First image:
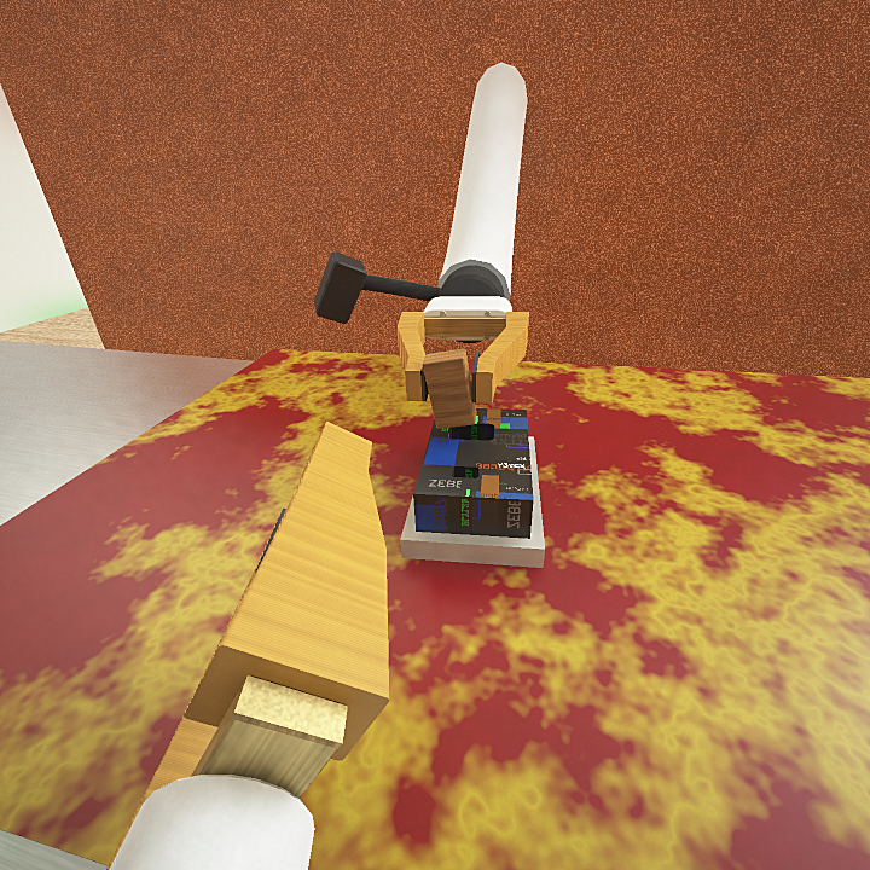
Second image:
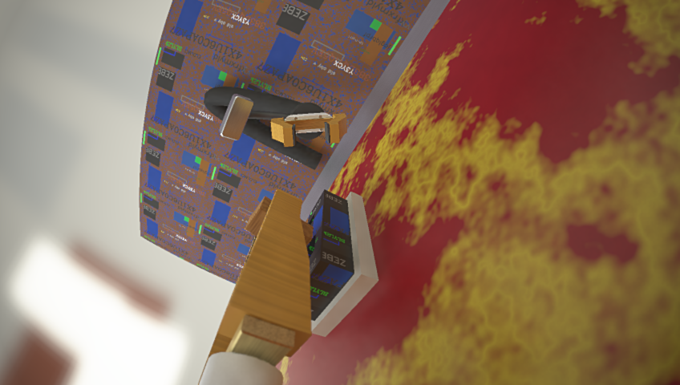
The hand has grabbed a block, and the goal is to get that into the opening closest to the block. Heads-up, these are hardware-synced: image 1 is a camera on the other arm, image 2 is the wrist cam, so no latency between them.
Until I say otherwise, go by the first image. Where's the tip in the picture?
(457, 420)
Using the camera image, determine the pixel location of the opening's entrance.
(471, 431)
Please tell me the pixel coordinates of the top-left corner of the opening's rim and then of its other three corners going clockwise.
(450, 422), (494, 423), (494, 440), (446, 438)
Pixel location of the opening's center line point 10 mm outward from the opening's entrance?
(471, 416)
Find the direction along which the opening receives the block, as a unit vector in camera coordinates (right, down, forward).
[0.03, 0.87, 0.49]
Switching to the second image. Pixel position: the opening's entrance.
(306, 254)
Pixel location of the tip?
(303, 243)
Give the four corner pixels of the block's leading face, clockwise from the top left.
(313, 226), (312, 239), (293, 260), (296, 246)
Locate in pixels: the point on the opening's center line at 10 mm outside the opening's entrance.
(294, 248)
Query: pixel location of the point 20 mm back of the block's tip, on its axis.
(279, 228)
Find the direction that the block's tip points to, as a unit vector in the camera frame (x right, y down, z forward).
[0.78, 0.55, 0.30]
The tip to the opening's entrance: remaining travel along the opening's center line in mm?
6.4 mm
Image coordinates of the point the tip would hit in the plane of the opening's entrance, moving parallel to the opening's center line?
(311, 246)
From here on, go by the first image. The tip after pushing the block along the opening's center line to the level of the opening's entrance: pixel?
(457, 430)
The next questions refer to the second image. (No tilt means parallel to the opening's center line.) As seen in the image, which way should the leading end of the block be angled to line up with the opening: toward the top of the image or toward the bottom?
top
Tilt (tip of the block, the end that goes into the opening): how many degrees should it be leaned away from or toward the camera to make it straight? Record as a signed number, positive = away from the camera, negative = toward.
-6°
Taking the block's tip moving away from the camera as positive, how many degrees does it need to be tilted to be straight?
-6°
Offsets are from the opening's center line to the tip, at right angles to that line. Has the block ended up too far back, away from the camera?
No
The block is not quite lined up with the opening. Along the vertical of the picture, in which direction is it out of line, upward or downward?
Upward
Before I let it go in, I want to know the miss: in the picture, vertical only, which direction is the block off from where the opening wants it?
Up
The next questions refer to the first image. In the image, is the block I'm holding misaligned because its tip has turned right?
Yes
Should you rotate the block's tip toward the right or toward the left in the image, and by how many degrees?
Toward the left, 9°
